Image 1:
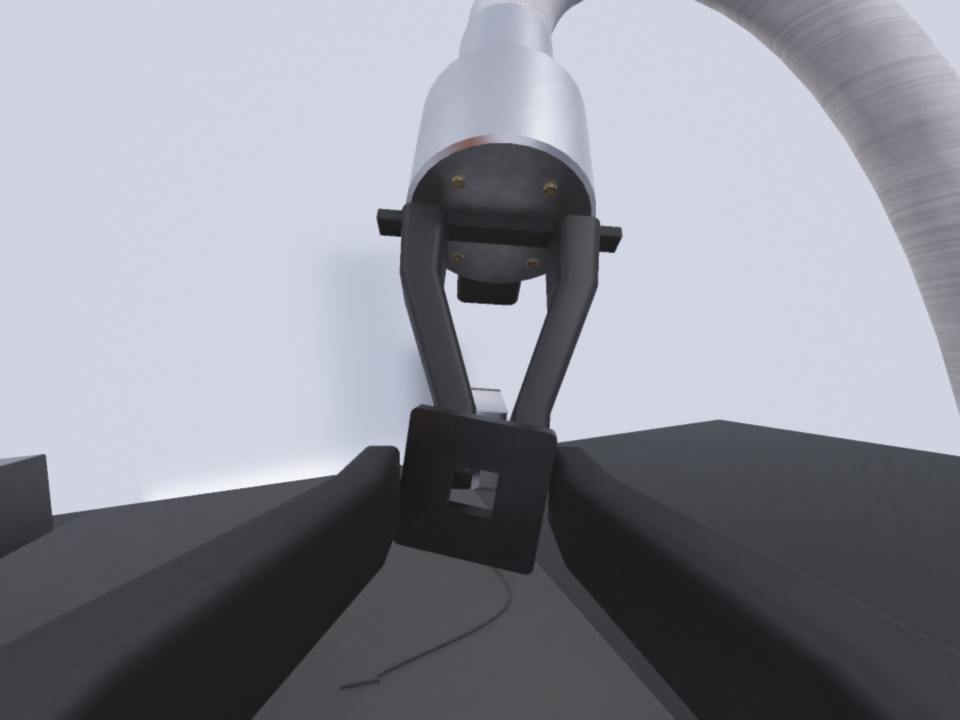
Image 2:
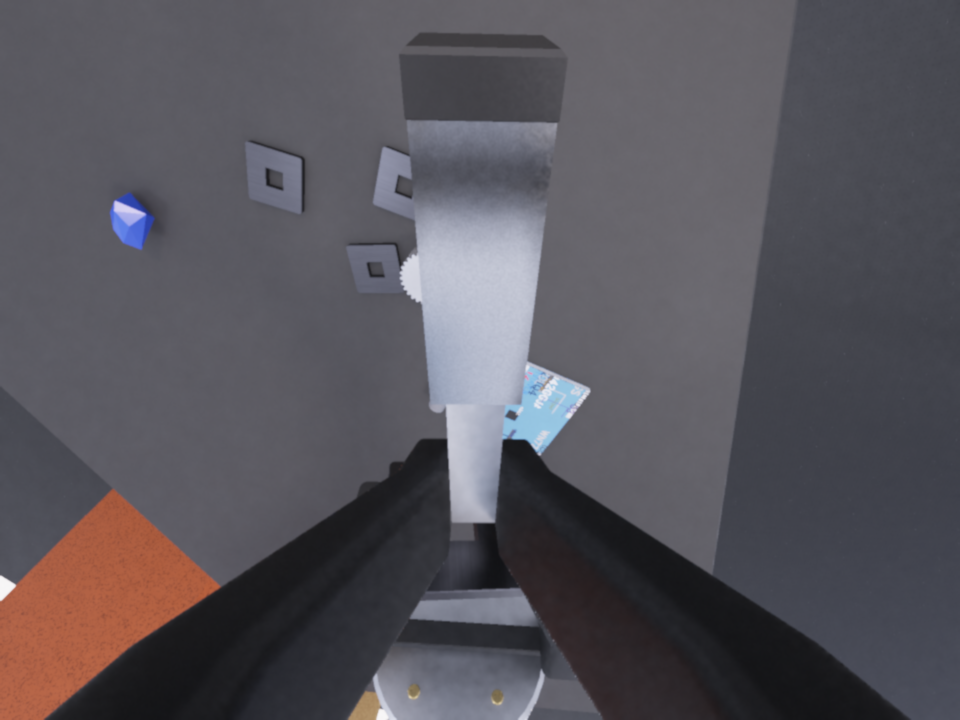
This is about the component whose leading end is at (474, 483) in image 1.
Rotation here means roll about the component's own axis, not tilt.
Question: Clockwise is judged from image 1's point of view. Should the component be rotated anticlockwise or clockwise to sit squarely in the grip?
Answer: anticlockwise

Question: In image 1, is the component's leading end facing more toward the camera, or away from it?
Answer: away

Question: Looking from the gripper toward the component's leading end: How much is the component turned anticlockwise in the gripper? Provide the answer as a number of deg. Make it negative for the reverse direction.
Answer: -9

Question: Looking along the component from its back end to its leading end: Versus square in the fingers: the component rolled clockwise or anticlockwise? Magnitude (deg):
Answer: 9 deg clockwise
